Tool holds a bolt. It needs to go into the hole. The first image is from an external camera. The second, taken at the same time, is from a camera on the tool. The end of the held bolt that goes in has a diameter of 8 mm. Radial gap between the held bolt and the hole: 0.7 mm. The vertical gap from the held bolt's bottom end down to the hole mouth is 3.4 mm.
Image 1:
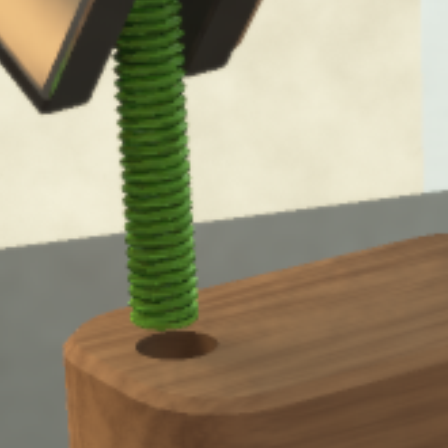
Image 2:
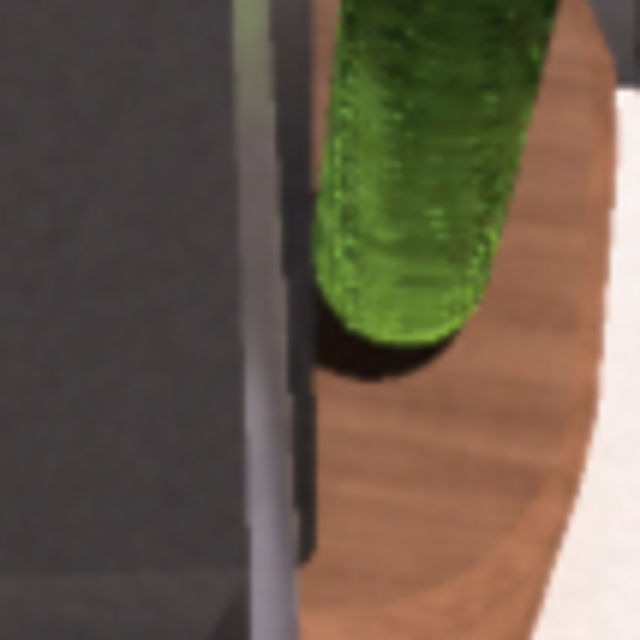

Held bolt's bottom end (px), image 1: x=164, y=319
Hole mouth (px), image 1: x=176, y=345
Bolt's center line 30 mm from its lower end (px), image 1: x=148, y=62
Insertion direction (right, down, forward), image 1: [0.00, 0.92, 0.40]
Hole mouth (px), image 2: x=369, y=277
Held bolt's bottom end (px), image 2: x=402, y=258
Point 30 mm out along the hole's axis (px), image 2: x=398, y=13
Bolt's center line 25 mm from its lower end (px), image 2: x=442, y=35
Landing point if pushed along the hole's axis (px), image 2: x=398, y=283
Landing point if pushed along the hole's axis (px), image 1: x=166, y=347
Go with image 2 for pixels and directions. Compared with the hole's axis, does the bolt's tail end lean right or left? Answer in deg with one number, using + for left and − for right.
-1
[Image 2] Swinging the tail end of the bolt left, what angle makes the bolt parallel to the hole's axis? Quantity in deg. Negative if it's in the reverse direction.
1
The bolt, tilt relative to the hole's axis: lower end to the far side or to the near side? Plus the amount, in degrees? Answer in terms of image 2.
0 degrees
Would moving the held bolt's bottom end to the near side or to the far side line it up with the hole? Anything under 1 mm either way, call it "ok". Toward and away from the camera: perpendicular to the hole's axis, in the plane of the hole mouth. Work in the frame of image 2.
ok
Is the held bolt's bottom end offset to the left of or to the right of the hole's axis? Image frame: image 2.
Right
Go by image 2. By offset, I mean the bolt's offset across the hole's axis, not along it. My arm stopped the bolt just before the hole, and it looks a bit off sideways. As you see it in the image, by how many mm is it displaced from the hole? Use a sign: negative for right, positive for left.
-1.3 mm
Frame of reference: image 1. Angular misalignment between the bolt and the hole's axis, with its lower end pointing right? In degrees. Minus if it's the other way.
1
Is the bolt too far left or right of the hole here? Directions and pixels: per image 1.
left
